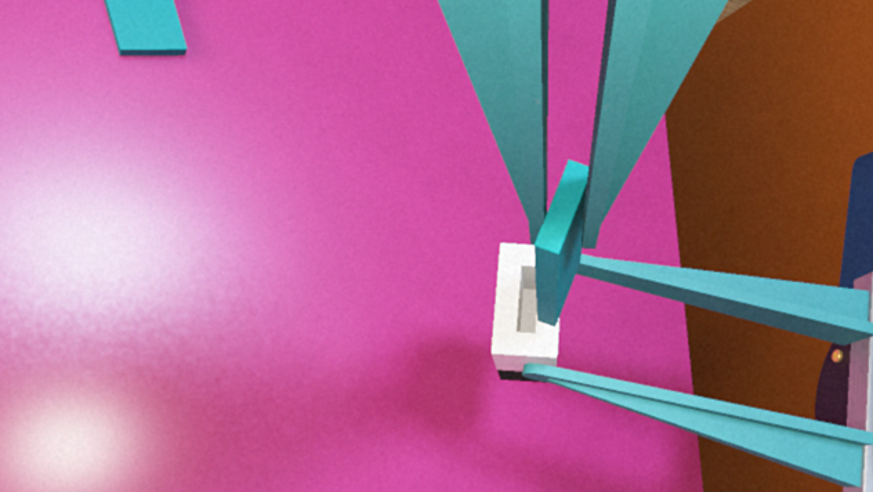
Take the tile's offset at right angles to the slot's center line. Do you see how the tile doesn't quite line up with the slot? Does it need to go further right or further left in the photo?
It needs to go further left.
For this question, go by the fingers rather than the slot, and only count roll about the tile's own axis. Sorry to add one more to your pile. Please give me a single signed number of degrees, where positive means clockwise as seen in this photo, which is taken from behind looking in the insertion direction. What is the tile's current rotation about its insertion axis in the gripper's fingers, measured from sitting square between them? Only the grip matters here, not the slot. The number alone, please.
17
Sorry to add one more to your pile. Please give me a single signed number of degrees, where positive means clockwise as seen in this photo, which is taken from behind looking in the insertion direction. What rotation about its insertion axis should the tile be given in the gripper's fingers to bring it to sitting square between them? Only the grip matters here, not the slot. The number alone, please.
-17
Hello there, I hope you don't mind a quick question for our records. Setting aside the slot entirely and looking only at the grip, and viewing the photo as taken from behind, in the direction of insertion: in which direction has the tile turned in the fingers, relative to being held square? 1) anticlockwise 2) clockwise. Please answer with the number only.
2
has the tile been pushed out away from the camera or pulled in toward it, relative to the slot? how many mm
pulled in toward the camera, 0.8 mm
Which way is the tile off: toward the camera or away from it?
Toward the camera, 0.8 mm.
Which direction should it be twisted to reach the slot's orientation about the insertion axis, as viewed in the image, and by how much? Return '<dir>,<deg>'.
counterclockwise,17
